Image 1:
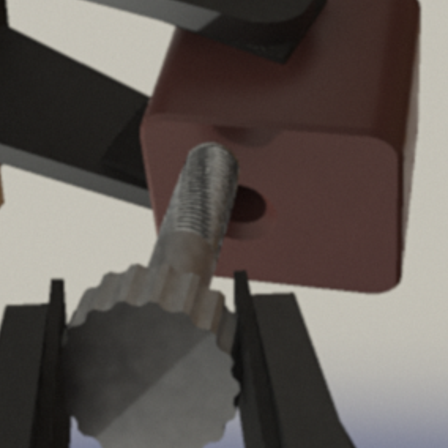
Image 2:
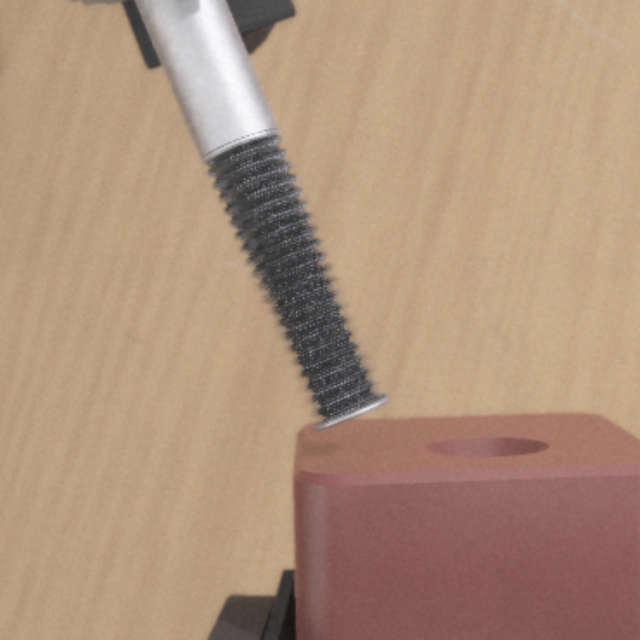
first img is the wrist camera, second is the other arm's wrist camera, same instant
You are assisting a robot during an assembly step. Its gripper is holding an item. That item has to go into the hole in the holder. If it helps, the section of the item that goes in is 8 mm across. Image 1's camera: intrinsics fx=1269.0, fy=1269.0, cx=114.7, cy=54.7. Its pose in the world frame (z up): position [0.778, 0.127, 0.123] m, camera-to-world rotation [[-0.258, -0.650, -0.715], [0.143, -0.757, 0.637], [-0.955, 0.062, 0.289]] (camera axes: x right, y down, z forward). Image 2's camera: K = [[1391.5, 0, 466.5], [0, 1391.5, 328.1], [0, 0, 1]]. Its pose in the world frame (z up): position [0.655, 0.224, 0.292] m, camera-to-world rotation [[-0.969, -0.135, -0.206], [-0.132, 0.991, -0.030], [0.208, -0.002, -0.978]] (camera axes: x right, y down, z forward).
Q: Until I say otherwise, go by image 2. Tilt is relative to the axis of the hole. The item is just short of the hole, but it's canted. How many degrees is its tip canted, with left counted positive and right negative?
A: -21°

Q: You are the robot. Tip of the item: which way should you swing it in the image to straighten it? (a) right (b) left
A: b

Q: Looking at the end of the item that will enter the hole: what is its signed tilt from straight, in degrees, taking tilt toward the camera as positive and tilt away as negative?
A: 3°

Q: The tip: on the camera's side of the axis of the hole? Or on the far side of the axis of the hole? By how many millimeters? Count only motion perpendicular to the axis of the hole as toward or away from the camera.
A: 2.7 mm to the camera's side
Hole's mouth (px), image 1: [236, 212]
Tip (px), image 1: [213, 167]
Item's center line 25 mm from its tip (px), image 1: [186, 251]
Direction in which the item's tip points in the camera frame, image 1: [0.20, -0.33, 0.92]
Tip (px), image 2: [352, 416]
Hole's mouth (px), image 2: [486, 446]
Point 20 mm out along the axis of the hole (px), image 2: [483, 238]
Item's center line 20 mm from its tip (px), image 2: [270, 218]
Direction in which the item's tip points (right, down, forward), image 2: [0.38, 0.92, 0.02]
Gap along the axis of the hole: 3.6 mm
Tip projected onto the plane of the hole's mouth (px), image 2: [353, 454]
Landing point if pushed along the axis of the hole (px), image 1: [217, 149]

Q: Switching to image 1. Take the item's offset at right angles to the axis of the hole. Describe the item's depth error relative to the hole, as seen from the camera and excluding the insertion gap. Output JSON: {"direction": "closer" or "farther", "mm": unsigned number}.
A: {"direction": "closer", "mm": 12.0}

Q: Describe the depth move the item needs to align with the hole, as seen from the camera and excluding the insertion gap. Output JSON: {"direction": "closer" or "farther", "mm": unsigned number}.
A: {"direction": "farther", "mm": 12.0}

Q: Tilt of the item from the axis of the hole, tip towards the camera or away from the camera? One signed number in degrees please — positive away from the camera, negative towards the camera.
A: 21

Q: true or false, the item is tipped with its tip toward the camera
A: false
